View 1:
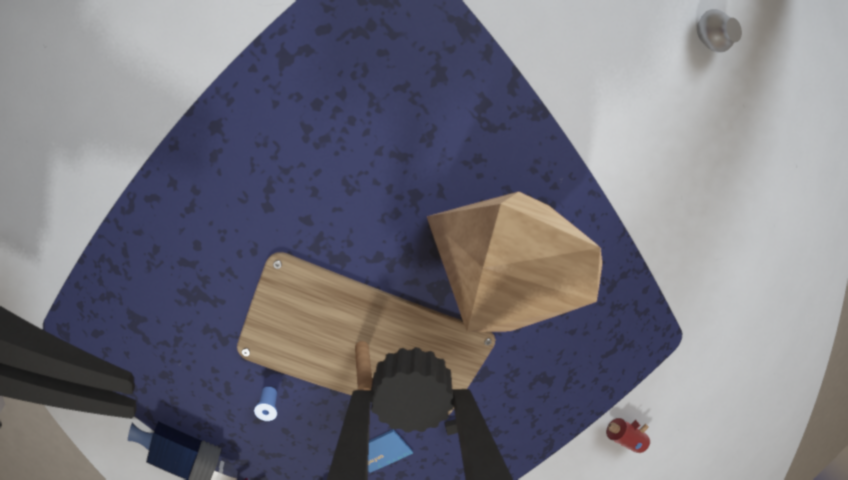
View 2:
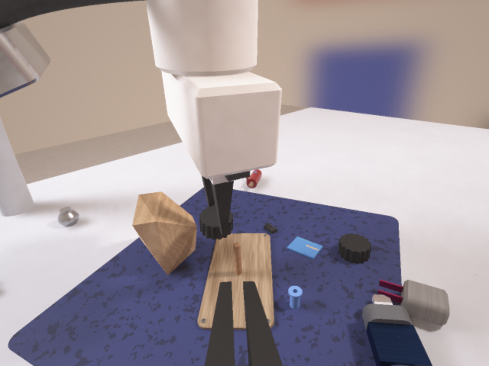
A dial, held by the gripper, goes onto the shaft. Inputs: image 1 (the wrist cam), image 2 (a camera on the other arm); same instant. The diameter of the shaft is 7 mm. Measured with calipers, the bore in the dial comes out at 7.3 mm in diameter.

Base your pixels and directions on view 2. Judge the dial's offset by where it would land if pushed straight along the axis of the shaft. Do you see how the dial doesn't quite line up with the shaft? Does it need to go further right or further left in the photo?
It needs to go further right.
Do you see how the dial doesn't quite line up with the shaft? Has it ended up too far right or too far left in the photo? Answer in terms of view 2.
It's ended up too far left.
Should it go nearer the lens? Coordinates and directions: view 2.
Yes
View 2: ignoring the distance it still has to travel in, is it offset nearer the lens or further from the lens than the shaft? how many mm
further from the lens, 15 mm
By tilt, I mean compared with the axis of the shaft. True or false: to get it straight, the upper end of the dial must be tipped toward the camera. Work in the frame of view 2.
False
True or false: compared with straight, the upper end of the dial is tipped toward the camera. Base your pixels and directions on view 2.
True
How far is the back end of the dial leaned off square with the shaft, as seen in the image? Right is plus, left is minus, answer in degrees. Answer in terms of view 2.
4.4°
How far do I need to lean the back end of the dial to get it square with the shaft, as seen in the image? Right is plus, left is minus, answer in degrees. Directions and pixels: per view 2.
-4.4°
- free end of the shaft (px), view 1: (365, 391)
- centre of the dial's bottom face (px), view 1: (412, 378)
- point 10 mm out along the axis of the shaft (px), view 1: (367, 406)
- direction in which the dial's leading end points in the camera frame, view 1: [0.01, -0.35, 0.94]
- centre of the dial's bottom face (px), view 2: (216, 227)
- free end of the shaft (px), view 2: (236, 243)
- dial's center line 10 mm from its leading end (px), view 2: (216, 220)
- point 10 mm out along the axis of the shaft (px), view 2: (235, 234)
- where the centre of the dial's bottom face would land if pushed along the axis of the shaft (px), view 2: (217, 235)
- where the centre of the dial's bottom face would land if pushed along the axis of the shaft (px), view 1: (409, 365)
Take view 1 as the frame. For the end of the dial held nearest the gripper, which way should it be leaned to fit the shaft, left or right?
right
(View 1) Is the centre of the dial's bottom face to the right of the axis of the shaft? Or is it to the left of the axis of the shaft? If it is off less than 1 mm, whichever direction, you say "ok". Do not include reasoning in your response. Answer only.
right
